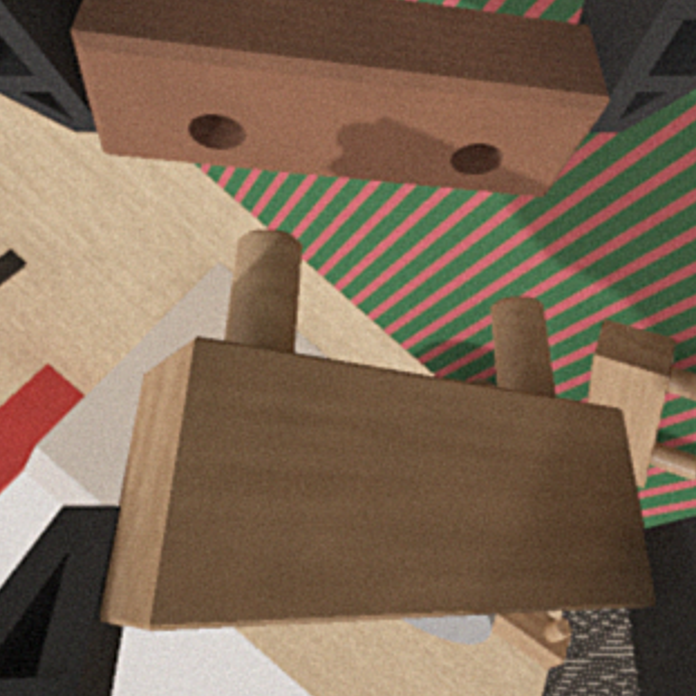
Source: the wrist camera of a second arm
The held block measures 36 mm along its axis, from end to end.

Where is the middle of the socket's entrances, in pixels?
(350, 146)
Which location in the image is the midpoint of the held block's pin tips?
(406, 275)
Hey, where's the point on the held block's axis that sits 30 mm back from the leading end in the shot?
(412, 542)
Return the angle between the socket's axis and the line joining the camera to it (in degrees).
52.1 deg
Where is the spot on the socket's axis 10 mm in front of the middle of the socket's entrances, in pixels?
(349, 202)
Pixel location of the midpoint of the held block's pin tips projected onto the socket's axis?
(347, 273)
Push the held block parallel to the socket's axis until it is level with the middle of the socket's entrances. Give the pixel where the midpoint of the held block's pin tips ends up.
(402, 150)
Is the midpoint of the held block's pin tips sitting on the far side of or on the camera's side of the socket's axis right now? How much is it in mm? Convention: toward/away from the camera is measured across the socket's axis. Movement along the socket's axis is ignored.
far side, 1 mm
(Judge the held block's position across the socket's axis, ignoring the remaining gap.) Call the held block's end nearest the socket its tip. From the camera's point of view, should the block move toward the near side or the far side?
Toward the near side.
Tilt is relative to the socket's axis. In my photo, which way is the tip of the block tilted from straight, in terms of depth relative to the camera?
Toward the camera
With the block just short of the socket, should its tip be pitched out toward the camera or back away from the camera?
Back away from the camera
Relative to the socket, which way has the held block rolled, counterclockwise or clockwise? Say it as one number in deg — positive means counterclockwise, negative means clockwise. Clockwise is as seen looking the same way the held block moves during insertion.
-23.3
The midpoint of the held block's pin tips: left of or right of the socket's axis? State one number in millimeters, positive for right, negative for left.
+8
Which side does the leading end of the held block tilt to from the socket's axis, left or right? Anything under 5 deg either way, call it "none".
none
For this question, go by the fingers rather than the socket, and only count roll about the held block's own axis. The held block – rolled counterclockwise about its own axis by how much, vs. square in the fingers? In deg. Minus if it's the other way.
-23.3
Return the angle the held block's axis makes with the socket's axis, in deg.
4.9 deg
